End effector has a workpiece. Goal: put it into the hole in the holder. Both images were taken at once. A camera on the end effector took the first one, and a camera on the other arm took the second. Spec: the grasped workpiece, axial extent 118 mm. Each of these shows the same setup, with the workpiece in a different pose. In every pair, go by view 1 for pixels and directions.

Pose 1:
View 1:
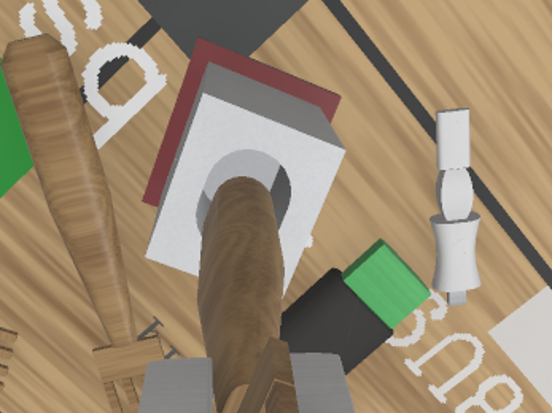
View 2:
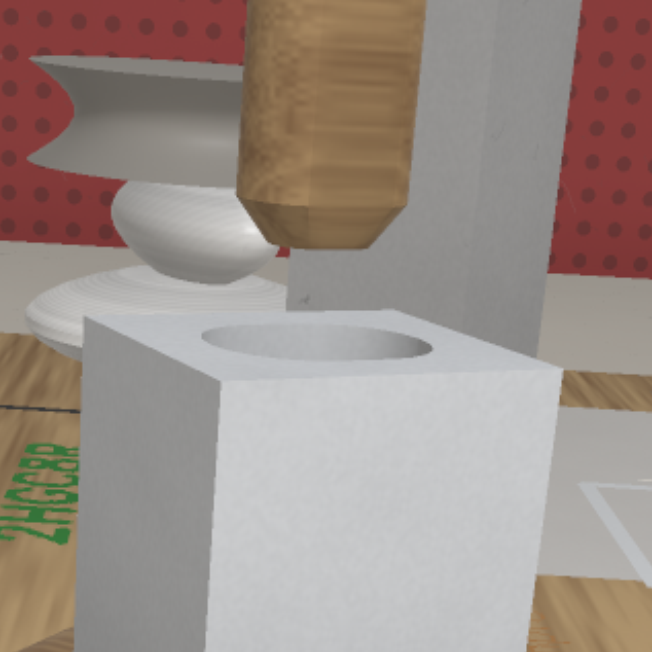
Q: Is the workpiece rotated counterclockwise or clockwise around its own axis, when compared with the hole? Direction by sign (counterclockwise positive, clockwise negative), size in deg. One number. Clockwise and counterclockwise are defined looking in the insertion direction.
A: 0

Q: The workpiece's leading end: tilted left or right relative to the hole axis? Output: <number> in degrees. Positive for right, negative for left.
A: 0

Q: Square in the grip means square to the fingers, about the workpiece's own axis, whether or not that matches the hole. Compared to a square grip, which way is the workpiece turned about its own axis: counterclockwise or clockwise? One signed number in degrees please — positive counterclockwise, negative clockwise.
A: -23

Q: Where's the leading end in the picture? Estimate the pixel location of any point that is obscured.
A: (237, 213)

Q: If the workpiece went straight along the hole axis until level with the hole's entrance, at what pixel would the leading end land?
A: (236, 201)

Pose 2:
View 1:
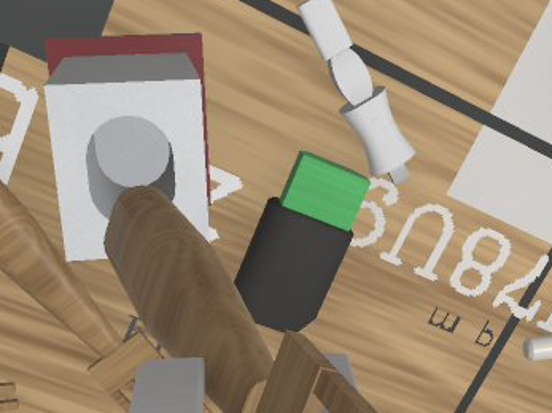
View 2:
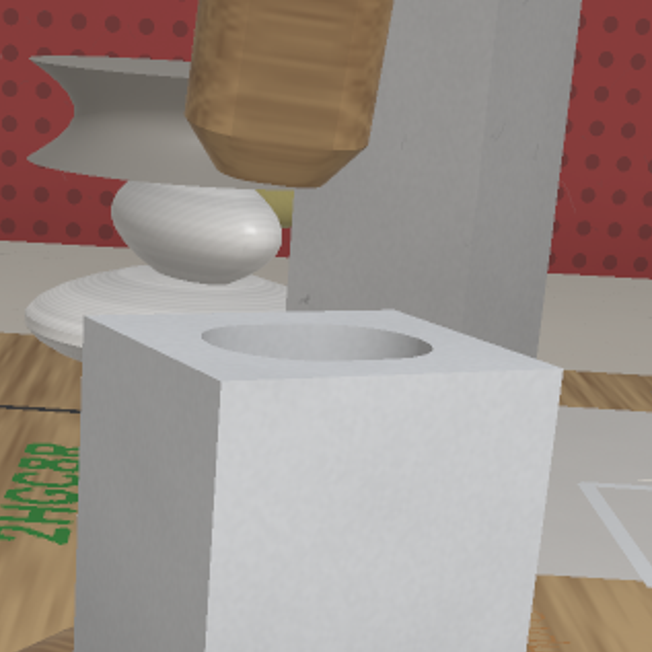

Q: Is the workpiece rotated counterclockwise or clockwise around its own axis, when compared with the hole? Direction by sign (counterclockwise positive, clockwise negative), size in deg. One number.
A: -22

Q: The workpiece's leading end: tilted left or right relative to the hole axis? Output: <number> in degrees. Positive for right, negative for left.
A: -10

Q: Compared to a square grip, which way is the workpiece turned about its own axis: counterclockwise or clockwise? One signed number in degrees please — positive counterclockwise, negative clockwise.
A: -22

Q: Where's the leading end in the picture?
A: (134, 223)

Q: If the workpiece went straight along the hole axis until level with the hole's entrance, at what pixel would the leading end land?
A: (134, 203)

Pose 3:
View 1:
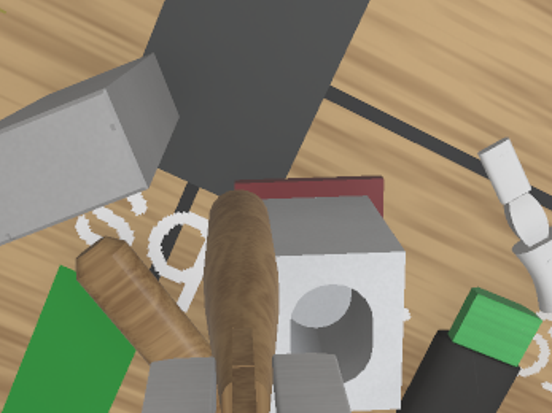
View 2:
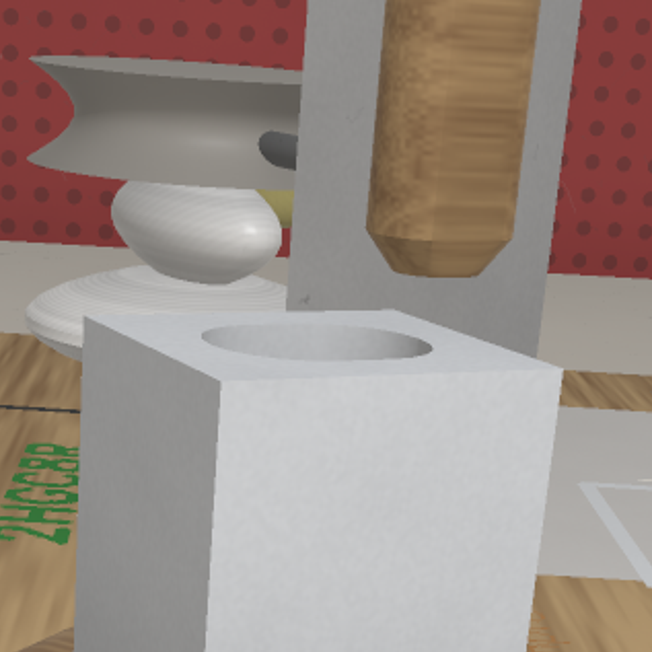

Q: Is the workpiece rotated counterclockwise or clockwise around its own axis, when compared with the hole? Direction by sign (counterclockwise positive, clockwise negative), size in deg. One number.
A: 0

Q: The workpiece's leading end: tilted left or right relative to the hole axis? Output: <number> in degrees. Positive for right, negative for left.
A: 0

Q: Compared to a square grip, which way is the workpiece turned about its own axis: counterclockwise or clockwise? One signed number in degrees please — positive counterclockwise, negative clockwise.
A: 0

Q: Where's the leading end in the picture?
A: (239, 227)

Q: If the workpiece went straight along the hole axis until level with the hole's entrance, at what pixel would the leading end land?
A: (239, 223)

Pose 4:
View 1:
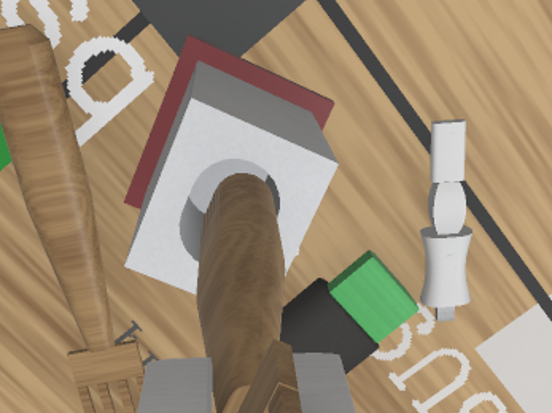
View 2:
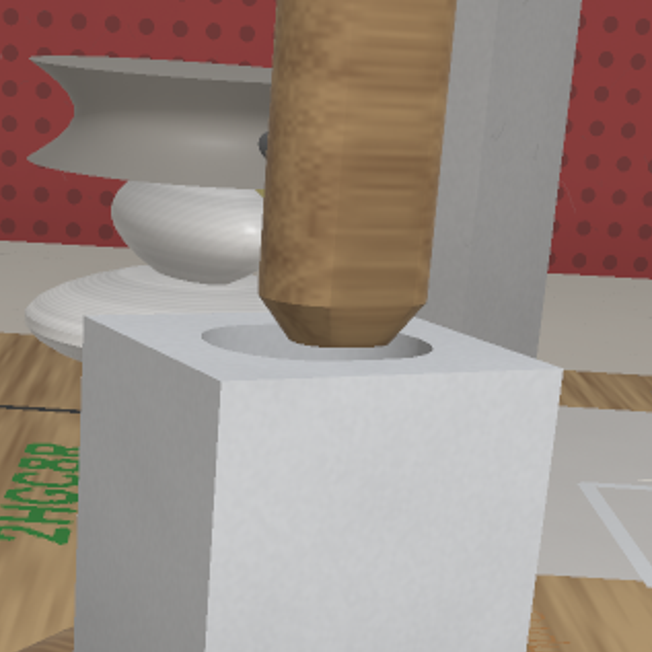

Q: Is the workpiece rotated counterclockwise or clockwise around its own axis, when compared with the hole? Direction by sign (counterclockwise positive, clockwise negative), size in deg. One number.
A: 0

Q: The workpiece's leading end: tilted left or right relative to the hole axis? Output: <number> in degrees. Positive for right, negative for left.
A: 0

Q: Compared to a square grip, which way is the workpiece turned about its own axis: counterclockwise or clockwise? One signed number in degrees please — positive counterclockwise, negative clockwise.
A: -26

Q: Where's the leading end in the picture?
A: (237, 209)

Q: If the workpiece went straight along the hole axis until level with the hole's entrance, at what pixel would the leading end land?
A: (237, 209)

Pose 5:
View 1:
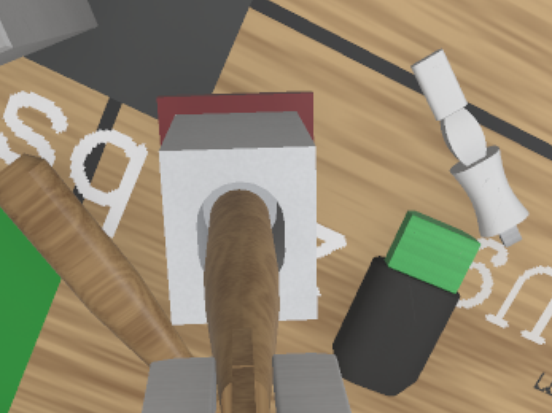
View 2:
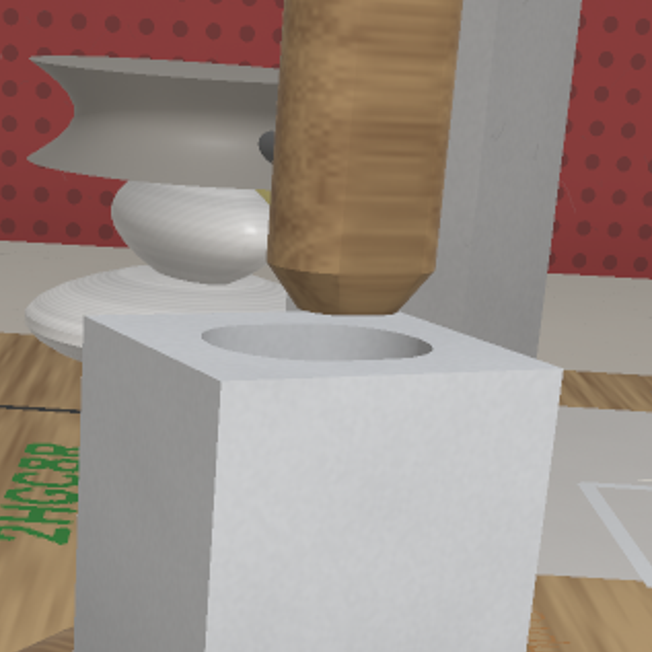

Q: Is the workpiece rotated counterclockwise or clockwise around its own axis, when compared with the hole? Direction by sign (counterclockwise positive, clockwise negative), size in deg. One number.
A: 0

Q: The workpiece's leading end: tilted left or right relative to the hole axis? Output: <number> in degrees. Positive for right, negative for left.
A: 0

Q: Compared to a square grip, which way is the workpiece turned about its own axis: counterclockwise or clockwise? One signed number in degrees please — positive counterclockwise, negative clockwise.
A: 0

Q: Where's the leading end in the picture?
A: (240, 227)

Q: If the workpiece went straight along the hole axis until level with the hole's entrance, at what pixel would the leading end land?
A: (240, 224)
